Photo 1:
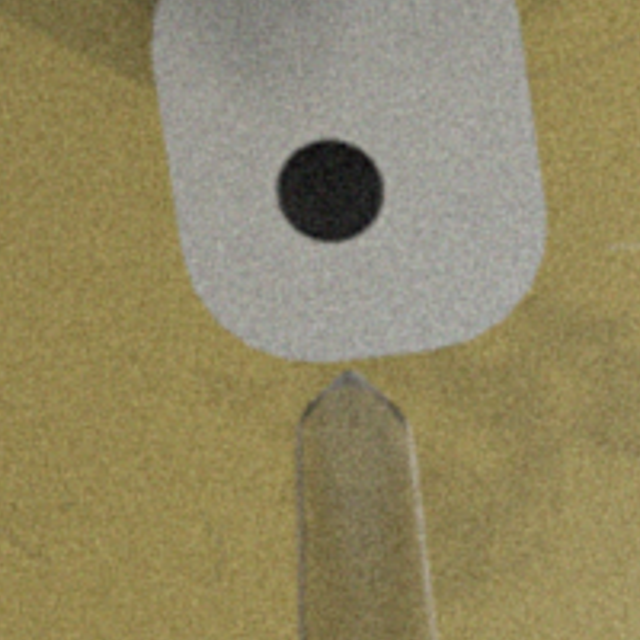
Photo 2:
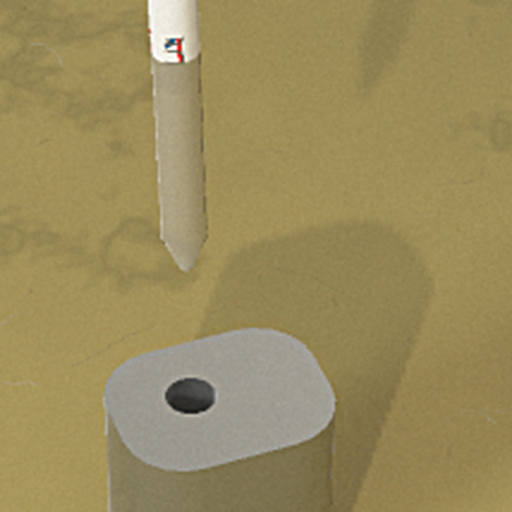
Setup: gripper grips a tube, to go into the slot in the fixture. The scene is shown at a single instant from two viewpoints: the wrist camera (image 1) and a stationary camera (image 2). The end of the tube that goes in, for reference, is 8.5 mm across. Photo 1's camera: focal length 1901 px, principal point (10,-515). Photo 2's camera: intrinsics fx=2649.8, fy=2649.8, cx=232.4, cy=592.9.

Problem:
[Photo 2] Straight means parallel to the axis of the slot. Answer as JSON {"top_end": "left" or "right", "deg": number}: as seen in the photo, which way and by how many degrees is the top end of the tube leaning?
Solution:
{"top_end": "left", "deg": 2}
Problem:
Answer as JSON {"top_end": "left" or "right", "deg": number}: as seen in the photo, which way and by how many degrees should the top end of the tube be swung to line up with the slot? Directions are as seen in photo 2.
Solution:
{"top_end": "right", "deg": 2}
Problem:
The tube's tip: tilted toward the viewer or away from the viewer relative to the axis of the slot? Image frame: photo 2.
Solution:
Toward
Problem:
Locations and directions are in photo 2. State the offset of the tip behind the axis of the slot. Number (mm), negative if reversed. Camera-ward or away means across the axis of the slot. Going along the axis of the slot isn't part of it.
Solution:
+1.6
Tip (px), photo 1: (350,383)
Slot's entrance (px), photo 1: (330,191)
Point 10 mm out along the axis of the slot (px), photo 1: (341,243)
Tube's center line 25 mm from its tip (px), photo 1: (365,606)
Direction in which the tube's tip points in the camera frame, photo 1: [0.14, -0.10, 0.99]
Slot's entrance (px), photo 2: (190,395)
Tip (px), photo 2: (186,267)
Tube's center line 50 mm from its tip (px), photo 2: (175,37)
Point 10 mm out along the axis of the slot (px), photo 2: (190,358)
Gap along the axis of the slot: 31.7 mm
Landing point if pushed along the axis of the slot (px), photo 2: (187,390)
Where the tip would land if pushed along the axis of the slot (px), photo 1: (311,193)
